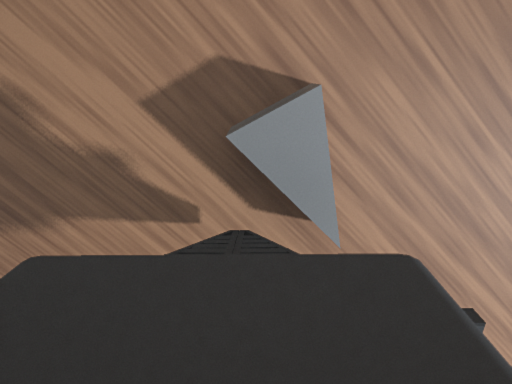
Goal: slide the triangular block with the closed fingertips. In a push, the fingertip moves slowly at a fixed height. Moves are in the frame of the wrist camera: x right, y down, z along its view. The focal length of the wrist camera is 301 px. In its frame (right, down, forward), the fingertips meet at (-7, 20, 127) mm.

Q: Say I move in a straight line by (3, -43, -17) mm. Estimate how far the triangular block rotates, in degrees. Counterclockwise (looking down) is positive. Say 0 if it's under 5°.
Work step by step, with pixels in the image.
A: The push goes from (239, 238) to (245, 127).
In the image, it goes mostly up.
The center of mass is at (294, 155).
The push's line passes left of the center of mass.
Pushing up, left of the center of mass, turns it clockwise.
Answer: -29

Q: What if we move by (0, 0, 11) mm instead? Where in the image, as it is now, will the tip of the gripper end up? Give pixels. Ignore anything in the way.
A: (240, 234)
